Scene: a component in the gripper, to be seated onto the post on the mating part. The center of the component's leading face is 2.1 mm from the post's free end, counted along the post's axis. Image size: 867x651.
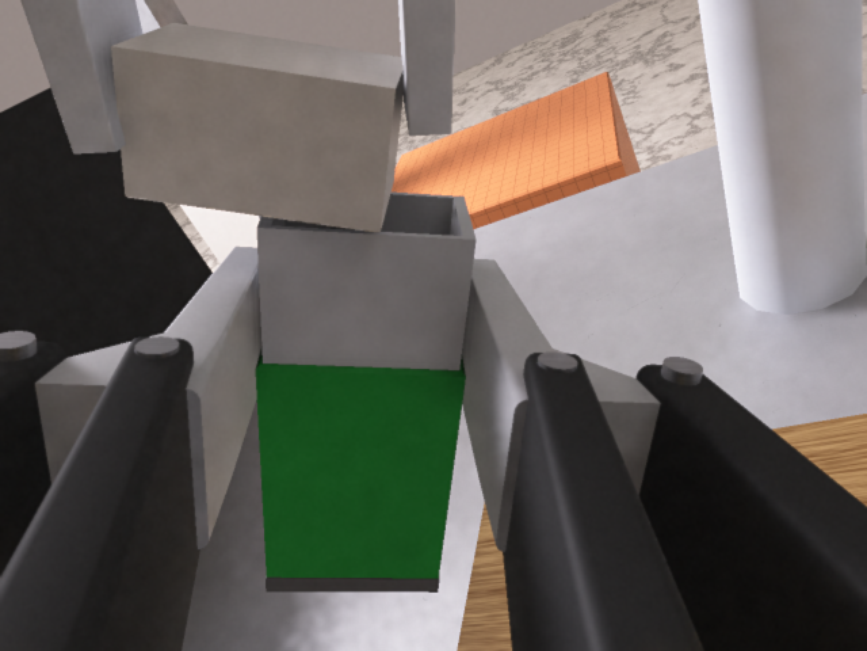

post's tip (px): [369, 210]
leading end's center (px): [272, 189]
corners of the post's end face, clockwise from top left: [272, 184], [464, 196], [476, 239], [256, 227]
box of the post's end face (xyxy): [256, 184, 476, 239]
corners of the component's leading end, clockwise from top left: [125, 197], [179, 152], [393, 182], [380, 233]
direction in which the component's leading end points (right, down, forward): [-0.14, 0.85, 0.51]
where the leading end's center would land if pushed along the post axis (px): [272, 202]

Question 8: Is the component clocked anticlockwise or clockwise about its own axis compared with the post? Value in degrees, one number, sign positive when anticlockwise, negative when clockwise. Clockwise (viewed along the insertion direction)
-5.8

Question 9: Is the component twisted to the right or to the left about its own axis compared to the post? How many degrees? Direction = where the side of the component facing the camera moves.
left, 5.8°

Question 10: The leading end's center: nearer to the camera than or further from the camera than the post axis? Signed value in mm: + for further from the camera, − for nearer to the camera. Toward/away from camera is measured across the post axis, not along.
2.2

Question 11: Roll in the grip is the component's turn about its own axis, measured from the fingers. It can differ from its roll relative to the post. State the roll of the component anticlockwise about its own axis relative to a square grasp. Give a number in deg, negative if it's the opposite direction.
-6.3

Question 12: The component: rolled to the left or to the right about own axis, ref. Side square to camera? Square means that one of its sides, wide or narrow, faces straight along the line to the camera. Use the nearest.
left

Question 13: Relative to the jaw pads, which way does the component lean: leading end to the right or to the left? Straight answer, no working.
left

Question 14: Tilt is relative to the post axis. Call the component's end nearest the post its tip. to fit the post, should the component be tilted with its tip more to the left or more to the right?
right

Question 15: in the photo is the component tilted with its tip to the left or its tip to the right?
left

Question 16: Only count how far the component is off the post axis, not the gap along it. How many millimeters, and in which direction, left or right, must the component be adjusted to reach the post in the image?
15.1 mm, right

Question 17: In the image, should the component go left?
No
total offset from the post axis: 15.2 mm
